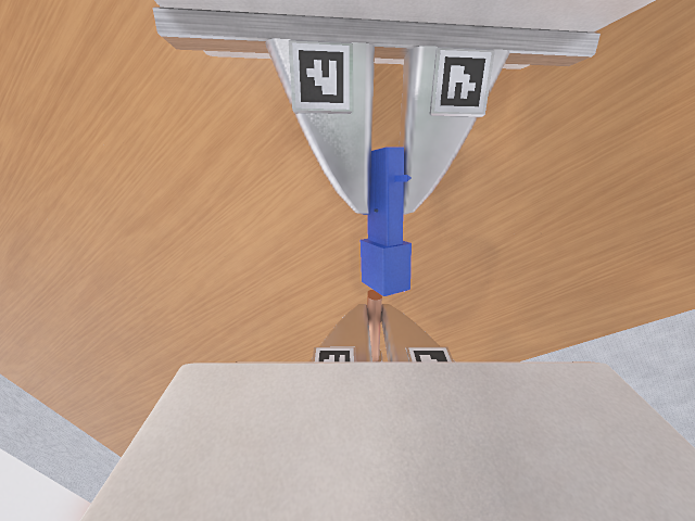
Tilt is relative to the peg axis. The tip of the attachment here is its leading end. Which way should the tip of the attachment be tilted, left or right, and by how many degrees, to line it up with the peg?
Left, 3 degrees
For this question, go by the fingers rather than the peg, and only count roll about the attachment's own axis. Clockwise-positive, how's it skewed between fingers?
-20°
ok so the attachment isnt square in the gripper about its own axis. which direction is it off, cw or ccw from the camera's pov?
ccw
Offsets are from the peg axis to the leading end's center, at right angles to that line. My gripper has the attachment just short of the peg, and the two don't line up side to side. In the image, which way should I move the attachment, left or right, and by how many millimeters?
Left, 4.2 mm
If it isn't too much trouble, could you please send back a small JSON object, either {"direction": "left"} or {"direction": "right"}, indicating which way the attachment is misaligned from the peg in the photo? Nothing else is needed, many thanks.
{"direction": "right"}
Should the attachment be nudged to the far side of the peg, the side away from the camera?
Yes
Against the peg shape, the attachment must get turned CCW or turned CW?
CW
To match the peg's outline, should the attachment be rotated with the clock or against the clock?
with
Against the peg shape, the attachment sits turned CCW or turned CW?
CCW
